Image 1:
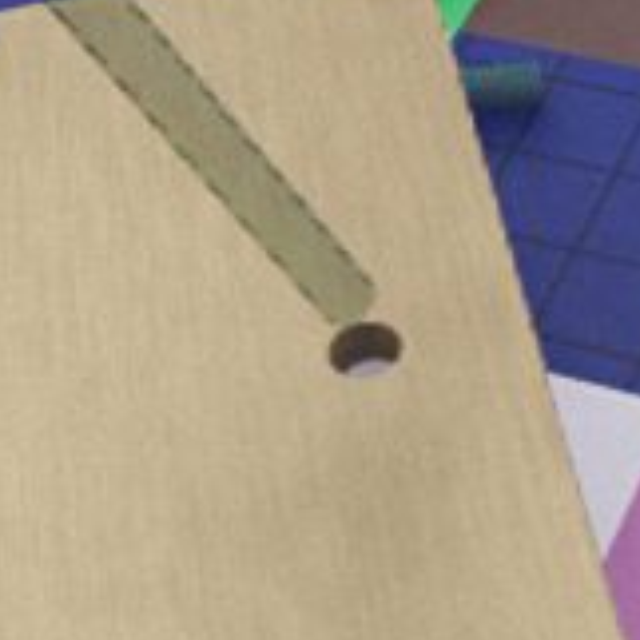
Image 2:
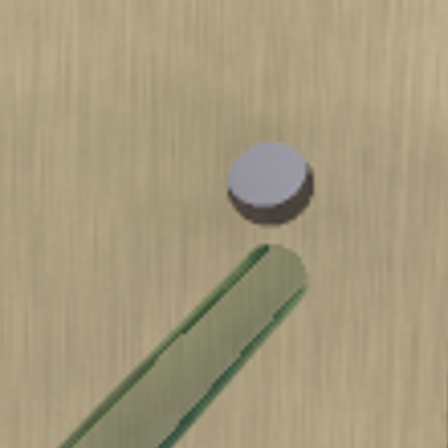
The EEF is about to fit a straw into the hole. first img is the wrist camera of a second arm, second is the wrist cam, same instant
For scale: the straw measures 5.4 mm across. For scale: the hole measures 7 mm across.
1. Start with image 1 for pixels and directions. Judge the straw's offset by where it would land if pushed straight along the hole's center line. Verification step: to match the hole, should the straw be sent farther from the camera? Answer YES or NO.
YES
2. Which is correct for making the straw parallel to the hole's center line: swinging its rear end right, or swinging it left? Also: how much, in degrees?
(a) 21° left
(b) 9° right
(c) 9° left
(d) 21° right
d
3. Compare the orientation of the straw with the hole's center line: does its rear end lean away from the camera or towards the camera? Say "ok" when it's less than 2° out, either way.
ok
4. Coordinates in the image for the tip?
(350, 302)
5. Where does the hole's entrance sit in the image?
(365, 349)
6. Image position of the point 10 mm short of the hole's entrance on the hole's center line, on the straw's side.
(350, 275)
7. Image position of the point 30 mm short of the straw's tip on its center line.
(170, 95)
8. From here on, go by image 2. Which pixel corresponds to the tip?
(273, 278)
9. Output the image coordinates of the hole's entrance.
(270, 184)
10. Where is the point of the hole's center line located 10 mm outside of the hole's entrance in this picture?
(282, 222)
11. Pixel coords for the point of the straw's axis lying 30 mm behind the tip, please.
(146, 415)
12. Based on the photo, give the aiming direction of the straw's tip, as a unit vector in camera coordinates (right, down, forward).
[0.36, -0.19, 0.91]
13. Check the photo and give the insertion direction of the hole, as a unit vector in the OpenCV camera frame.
[0.00, -0.21, 0.98]
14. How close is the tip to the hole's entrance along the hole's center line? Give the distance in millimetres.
10.9 mm
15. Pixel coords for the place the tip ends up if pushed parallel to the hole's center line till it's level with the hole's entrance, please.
(262, 233)
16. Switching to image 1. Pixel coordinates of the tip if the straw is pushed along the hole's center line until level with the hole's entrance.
(366, 383)
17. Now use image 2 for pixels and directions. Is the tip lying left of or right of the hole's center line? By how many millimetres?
Left, 1.8 mm
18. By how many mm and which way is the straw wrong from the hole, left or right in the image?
1.8 mm left
